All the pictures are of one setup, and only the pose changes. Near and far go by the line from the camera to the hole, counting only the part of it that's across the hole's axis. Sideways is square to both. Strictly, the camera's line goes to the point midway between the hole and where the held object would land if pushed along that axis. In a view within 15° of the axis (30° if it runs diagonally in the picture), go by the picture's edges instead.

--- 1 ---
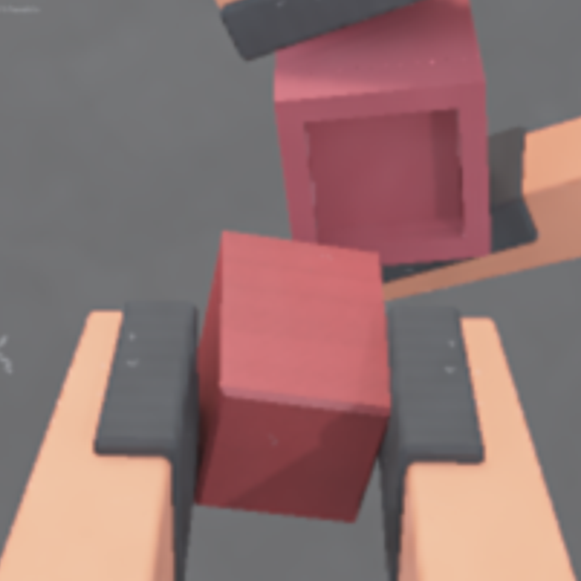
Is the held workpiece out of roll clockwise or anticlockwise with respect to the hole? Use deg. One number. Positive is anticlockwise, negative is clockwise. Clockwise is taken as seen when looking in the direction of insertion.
-18

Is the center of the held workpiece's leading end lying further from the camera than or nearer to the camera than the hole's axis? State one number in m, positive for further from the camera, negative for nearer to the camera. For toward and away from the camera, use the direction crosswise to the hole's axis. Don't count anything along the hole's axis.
0.0041

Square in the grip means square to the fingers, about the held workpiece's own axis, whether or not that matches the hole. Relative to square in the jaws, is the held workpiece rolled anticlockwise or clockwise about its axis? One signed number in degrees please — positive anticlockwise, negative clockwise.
-10

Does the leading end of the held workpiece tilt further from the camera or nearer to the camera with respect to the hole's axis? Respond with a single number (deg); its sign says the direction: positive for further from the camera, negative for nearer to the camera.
-4
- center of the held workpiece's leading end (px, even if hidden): (285, 298)
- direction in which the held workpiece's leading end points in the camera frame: [-0.02, -0.66, 0.75]

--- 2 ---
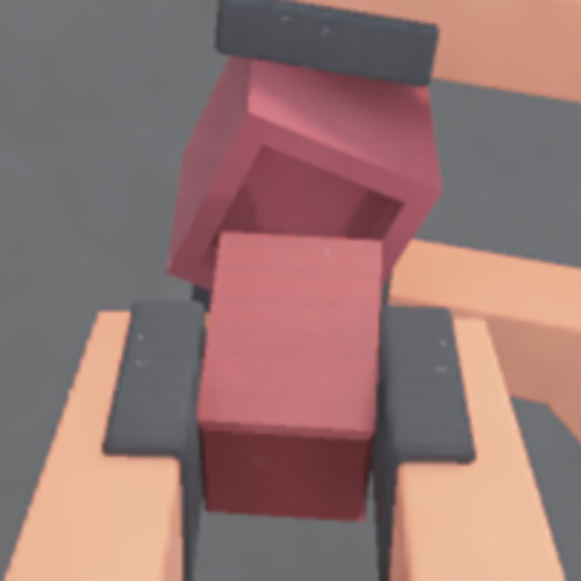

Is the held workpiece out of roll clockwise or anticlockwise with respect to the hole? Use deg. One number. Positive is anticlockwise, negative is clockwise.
24

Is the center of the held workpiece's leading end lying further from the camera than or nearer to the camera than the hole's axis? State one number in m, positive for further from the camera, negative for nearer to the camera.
0.0002

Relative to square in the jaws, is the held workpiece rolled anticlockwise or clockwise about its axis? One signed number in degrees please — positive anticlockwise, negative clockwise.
0

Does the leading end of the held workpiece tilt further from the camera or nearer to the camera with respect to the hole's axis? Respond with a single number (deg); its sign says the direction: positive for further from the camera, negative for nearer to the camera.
-15
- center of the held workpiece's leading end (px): (300, 283)
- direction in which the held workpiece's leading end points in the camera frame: [0.07, -0.79, 0.60]

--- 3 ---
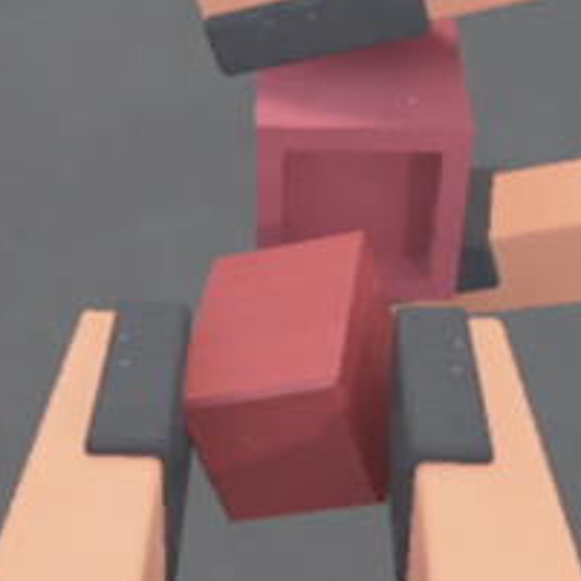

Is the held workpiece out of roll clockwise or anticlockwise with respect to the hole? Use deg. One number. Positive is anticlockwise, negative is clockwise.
19

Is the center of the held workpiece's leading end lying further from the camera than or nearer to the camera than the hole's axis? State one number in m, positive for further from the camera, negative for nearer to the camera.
0.0037

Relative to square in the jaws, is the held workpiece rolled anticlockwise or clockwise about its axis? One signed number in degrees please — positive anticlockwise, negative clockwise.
19

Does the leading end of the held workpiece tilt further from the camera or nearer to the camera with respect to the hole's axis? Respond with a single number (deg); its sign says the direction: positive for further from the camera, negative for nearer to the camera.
0
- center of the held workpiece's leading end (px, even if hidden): (312, 302)
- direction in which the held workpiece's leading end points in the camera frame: [0.14, -0.63, 0.77]

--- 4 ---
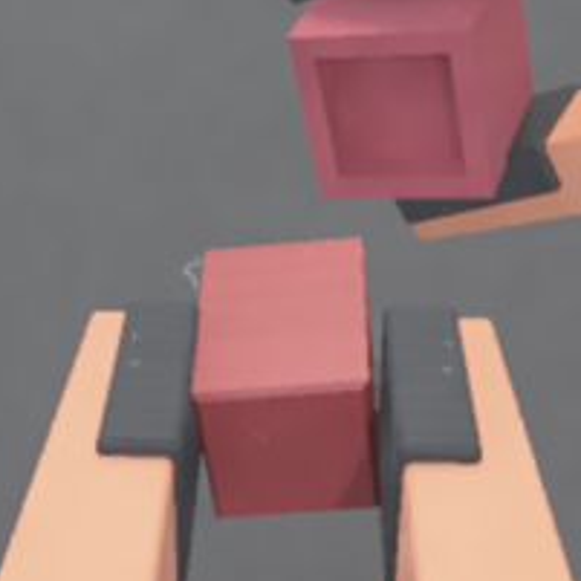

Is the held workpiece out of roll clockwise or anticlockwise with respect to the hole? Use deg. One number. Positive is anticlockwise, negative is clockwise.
-5

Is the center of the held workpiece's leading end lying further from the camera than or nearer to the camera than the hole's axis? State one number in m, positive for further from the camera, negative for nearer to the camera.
0.0031

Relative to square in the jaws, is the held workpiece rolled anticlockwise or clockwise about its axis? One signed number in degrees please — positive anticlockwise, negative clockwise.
7

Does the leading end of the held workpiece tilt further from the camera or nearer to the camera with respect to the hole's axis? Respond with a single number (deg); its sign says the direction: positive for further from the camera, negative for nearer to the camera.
8
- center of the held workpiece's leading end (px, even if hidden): (292, 303)
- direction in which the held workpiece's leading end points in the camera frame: [0.02, -0.62, 0.79]

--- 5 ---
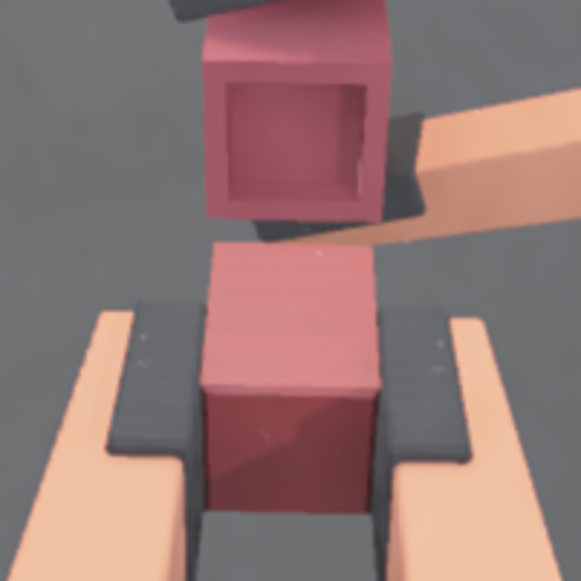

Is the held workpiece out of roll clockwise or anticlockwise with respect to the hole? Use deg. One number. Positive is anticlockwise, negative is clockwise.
0

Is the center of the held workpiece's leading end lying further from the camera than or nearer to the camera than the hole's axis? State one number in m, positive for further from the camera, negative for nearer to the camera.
0.0000

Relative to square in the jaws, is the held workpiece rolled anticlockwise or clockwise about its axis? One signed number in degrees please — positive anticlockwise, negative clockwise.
0

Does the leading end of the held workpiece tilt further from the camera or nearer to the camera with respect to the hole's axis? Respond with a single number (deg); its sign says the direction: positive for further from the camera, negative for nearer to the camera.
0
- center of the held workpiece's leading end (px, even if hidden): (292, 303)
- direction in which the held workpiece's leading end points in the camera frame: [0.02, -0.62, 0.79]

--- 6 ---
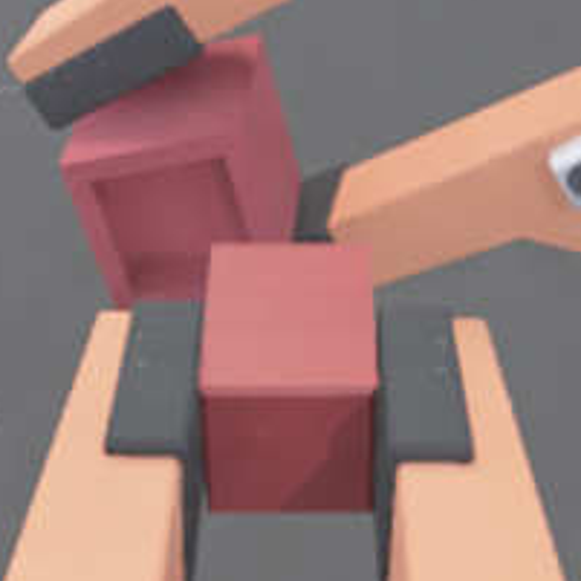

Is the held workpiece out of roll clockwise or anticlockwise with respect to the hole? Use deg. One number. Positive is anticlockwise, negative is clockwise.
-13

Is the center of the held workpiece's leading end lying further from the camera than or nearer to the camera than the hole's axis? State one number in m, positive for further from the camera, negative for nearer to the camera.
-0.0074

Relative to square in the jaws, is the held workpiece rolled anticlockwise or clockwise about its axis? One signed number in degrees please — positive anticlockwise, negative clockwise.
2

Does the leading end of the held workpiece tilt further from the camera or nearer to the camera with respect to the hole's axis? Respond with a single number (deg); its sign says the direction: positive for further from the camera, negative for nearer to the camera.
-1
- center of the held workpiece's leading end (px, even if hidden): (292, 303)
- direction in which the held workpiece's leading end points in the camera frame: [0.02, -0.62, 0.79]

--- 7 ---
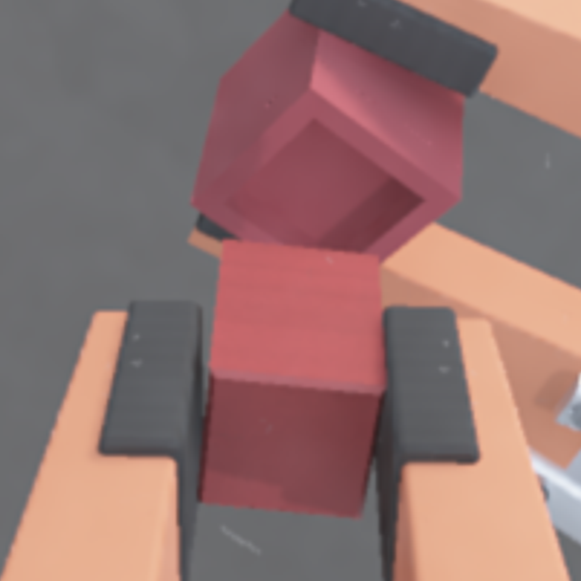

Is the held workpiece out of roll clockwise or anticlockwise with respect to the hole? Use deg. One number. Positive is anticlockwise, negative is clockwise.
33

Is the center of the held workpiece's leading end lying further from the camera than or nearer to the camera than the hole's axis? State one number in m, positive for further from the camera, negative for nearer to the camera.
-0.0012

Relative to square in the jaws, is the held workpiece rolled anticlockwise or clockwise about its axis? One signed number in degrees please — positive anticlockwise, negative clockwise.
-6

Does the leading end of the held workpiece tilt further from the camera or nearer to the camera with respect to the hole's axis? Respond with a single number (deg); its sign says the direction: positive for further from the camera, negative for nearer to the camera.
10
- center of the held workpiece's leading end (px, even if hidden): (292, 309)
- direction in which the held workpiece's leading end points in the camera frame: [0.02, -0.56, 0.82]

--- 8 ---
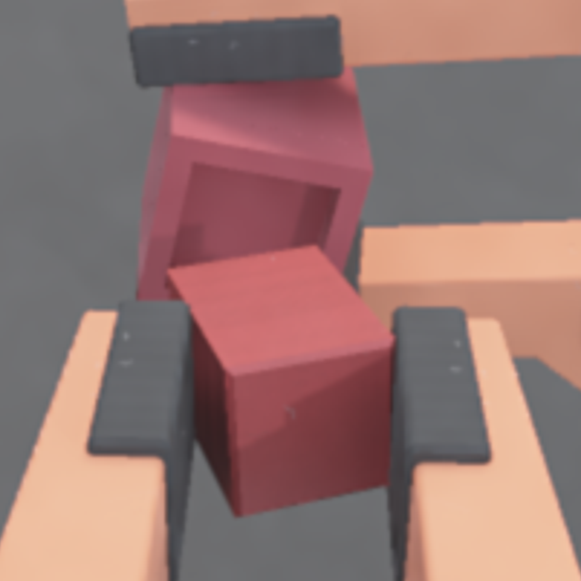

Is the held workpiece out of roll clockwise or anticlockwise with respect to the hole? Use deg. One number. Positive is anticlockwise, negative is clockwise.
14

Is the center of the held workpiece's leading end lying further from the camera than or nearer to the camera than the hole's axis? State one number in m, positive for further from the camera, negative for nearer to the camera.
0.0019

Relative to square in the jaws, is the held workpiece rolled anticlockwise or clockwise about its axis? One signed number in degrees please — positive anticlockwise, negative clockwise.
3

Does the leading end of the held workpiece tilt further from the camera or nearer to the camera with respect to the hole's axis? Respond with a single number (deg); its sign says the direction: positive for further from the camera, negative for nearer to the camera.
9
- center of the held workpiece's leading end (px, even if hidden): (244, 324)
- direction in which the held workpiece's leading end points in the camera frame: [-0.30, -0.42, 0.85]
